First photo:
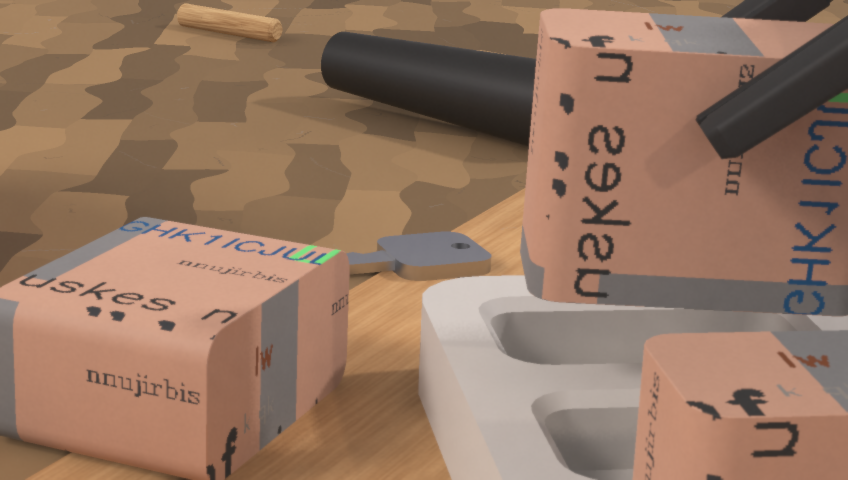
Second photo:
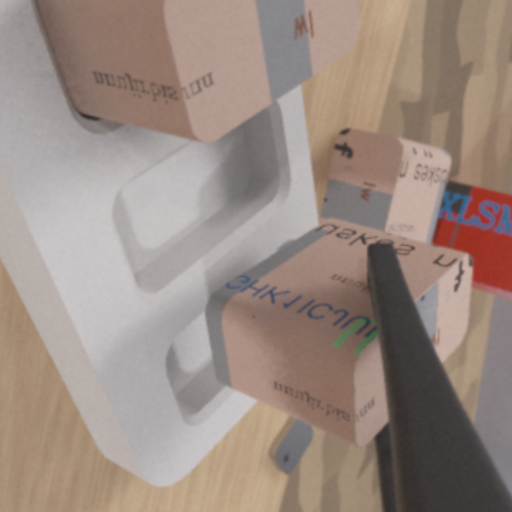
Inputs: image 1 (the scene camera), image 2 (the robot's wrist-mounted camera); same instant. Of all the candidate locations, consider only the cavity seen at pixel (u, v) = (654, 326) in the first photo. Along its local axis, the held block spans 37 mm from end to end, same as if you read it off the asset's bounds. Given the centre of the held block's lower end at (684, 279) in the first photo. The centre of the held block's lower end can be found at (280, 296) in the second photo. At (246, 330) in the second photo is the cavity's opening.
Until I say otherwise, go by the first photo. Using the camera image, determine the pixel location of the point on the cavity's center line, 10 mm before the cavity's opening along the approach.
(659, 267)
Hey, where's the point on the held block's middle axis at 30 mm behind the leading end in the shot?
(708, 83)
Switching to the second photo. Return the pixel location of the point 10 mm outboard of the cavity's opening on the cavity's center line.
(276, 342)
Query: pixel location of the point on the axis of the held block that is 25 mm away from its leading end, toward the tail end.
(369, 328)
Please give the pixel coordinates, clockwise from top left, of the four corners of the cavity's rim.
(166, 353), (296, 239), (307, 312), (192, 427)
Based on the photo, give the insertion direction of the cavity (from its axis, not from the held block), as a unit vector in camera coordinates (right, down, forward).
[-0.82, -0.31, 0.48]
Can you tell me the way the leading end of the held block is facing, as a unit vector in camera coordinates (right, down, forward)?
[-0.81, -0.30, 0.51]
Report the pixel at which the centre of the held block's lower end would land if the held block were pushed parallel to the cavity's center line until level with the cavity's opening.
(237, 280)
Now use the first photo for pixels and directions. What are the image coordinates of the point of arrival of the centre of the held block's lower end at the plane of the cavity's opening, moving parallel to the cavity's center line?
(676, 363)
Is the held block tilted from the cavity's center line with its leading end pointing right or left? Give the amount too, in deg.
left, 1°
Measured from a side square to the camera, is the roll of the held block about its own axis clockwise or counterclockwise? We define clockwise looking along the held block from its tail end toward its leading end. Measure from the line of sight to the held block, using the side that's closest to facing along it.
counterclockwise
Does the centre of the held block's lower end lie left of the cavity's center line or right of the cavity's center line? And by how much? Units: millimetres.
right, 4.0 mm
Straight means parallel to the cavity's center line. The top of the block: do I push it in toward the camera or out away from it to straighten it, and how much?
Out away from the camera, 2 degrees
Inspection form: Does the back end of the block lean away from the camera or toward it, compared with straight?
The back end leans 2° toward the camera.
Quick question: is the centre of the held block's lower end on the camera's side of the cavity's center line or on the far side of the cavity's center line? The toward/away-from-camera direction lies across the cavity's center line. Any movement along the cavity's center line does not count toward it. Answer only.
camera's side
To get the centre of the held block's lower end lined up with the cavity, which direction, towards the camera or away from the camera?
away
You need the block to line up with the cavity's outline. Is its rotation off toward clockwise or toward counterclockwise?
It's off toward clockwise.
